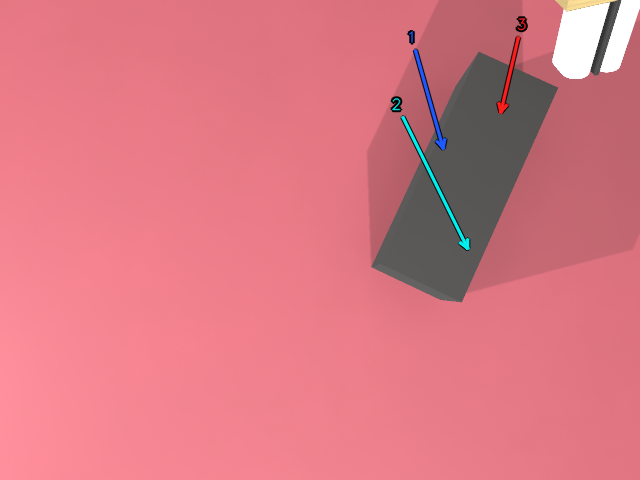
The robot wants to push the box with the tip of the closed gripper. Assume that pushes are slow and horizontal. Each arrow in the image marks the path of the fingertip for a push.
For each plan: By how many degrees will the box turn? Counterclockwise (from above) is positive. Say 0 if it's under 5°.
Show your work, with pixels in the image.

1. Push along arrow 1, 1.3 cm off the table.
Center of mass: [458, 183]
Path: [415, 50] to [443, 148]
The line of the push goes through the center of mass.
The fingertip meets that side 50° from head-on, so it slides along it, and the force ends up left of the center of mass.
That turns it clockwise.
Answer: -18
